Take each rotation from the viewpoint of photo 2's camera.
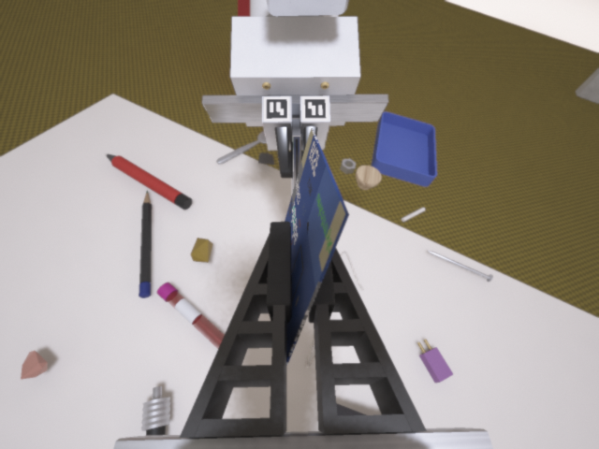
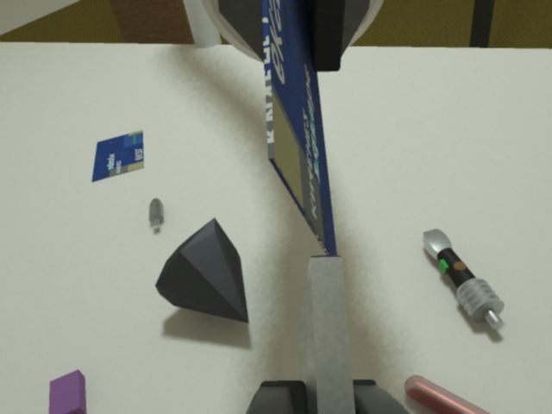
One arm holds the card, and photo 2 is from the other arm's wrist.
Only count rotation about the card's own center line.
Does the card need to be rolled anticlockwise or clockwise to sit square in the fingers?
clockwise
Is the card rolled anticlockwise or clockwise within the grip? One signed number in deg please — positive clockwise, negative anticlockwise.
-16
